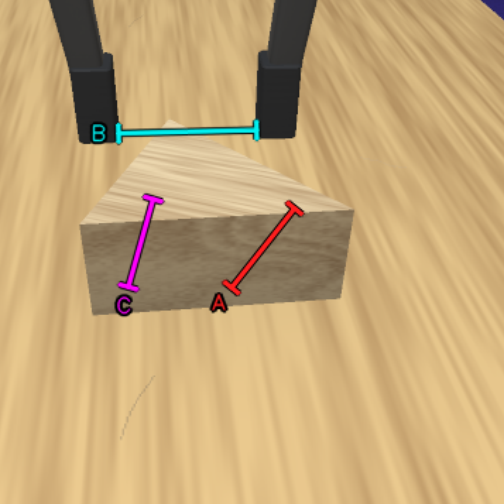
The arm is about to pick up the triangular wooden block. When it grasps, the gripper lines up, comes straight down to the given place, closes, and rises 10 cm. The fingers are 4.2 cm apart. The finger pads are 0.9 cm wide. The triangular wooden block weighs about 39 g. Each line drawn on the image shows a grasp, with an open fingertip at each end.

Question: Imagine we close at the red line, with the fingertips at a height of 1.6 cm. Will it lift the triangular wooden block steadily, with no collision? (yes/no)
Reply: yes
